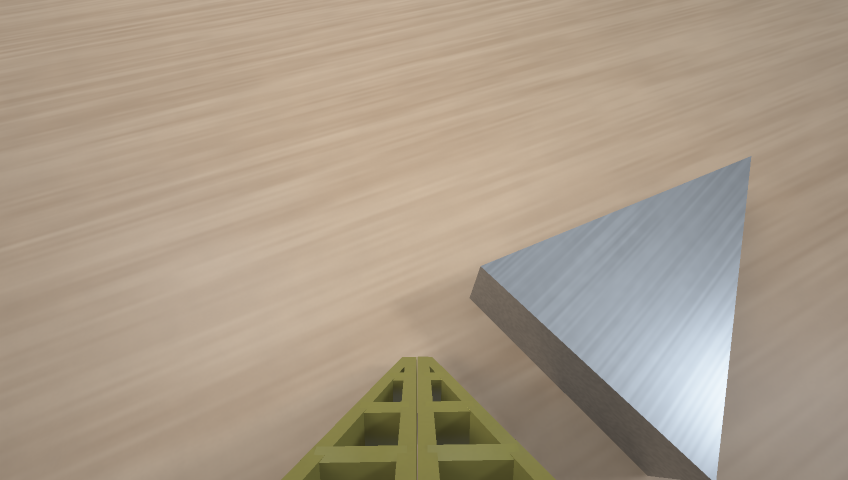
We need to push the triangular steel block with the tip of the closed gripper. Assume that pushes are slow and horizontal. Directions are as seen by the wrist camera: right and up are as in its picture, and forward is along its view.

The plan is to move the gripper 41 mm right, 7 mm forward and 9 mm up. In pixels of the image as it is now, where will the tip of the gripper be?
(558, 323)

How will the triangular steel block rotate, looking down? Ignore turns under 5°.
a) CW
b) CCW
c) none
c
